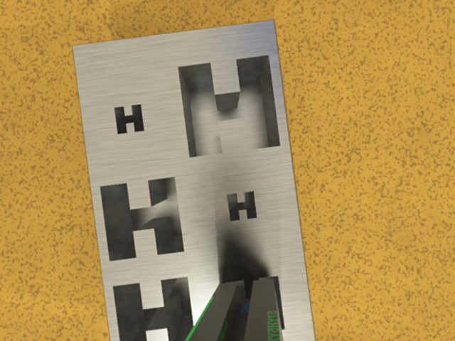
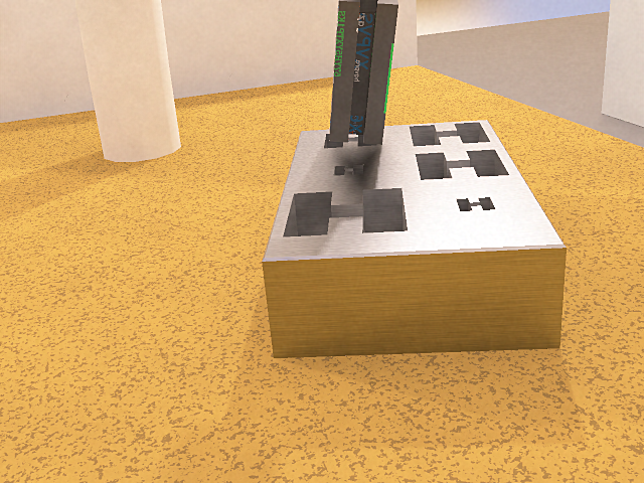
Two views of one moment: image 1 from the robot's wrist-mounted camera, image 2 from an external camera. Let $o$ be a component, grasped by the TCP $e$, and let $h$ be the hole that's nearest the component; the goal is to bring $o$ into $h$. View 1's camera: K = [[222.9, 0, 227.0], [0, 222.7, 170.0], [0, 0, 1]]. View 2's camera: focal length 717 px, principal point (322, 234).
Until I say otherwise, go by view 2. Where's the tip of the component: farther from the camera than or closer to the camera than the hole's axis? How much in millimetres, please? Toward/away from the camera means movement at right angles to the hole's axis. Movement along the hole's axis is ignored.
closer, 1 mm

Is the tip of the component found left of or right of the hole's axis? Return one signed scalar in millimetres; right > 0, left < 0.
4

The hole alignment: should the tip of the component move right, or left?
left

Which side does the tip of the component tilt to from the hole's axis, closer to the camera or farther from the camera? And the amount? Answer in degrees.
farther, 11 degrees

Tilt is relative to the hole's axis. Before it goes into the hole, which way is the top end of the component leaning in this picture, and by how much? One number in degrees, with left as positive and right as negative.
-8°

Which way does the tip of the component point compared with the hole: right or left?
Left
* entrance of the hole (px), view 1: (254, 305)
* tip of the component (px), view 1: (250, 310)
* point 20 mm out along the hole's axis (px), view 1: (259, 326)
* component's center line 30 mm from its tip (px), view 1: (246, 337)
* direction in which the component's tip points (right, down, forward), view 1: [0.16, 0.16, 0.97]
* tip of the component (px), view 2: (355, 131)
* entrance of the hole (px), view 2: (350, 139)
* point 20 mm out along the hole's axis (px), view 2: (348, 111)
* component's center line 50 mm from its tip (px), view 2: (361, 62)
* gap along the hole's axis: 6 mm
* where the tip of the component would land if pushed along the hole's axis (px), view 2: (355, 139)
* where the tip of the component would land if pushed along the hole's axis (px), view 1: (249, 305)

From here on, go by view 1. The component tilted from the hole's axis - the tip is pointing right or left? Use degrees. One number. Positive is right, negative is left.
8

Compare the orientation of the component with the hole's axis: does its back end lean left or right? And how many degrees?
left, 8 degrees

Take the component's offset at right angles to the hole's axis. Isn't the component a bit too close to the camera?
Yes

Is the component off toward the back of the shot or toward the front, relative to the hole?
Toward the front
